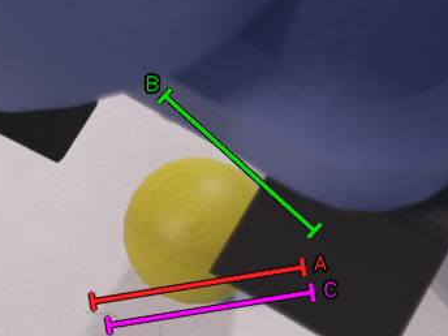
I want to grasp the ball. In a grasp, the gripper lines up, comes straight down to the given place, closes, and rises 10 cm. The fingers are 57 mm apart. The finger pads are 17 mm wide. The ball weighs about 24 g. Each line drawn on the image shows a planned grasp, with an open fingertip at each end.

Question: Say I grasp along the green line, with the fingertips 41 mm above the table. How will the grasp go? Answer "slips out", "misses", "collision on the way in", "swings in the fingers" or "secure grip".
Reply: misses
